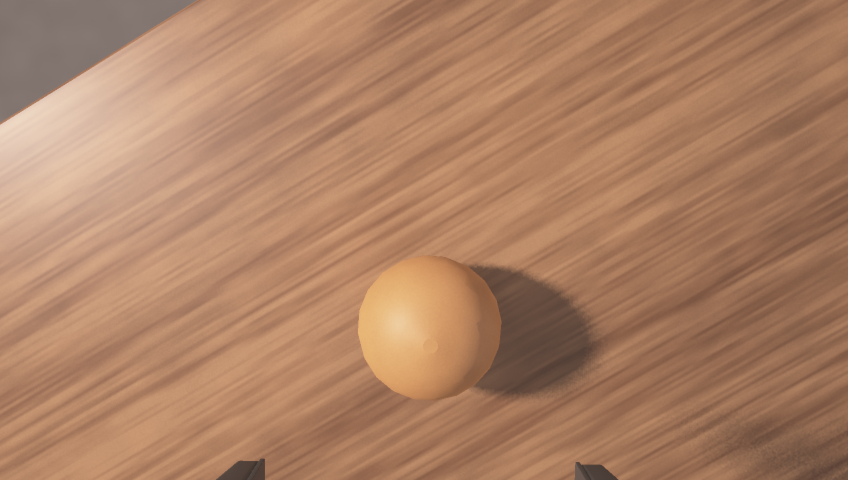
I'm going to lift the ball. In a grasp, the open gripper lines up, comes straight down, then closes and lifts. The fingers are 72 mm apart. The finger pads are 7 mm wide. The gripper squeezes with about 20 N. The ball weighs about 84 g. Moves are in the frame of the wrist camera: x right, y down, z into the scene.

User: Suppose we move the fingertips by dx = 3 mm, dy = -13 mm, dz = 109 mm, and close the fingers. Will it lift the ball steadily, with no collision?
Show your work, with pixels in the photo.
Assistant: Open fingertips: [346, 332] and [510, 334]
Their height above the table: 40 mm
Way in: clear.
The fingers overlap it by 25 mm from their tips.
Width at the pads: 61 mm
Once gripped, the pads press on it about 10° from head-on.
Weight: about 84 g
Center of mass: [429, 326], 2 mm horizontally from the middle of where it's gripped
The pads can hold that.
Answer: Yes

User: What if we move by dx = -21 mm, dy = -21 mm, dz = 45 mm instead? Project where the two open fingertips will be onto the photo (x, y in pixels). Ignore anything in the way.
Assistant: [242, 343] and [468, 346]

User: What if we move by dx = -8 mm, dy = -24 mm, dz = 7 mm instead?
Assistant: [240, 361] and [532, 365]
